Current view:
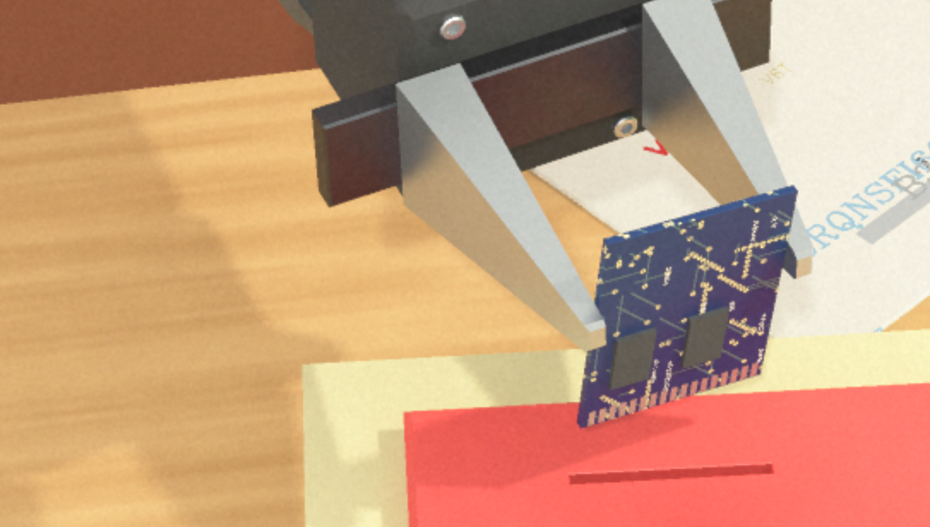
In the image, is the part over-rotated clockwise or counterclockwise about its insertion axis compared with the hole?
counterclockwise
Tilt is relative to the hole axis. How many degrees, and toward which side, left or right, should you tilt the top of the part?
6 degrees, left
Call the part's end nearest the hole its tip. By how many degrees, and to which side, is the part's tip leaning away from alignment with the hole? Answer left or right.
6 degrees, left
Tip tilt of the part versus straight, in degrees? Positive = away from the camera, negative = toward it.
+2°
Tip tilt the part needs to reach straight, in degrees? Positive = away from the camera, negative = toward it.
-2°
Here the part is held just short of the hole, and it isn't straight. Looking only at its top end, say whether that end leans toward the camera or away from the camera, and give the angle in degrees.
Toward the camera, 2°
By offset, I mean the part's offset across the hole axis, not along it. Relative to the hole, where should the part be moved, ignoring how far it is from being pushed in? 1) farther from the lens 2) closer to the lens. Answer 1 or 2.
2
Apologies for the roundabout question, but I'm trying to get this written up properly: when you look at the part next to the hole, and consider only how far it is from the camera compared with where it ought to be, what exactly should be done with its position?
Move it closer to the camera
